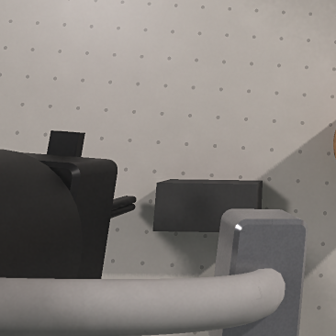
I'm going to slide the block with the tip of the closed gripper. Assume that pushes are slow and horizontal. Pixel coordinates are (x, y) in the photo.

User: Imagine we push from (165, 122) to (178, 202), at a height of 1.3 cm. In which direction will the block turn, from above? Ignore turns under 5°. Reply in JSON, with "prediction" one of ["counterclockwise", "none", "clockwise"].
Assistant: {"prediction": "counterclockwise"}
